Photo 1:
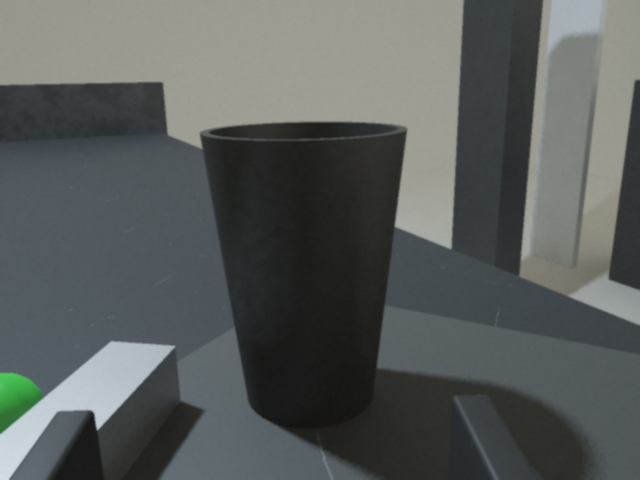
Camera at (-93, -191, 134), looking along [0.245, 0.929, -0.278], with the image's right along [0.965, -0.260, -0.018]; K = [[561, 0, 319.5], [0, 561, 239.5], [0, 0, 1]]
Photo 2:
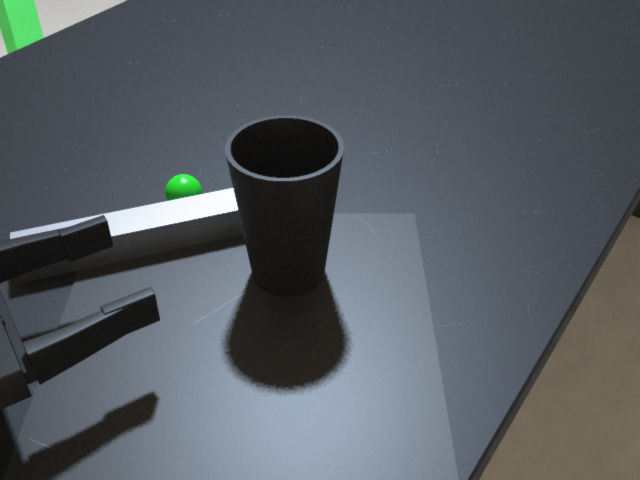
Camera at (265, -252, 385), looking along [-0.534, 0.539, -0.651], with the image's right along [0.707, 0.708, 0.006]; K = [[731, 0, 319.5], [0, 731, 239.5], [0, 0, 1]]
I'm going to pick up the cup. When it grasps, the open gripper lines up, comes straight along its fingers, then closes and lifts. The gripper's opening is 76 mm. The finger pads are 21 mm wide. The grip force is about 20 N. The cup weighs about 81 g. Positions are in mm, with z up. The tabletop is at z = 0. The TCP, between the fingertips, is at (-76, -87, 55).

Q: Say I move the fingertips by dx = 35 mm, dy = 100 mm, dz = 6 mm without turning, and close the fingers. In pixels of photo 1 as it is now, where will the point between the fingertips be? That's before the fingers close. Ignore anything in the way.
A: (315, 267)

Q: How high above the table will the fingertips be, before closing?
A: 61 mm

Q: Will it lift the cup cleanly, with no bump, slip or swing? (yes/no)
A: yes
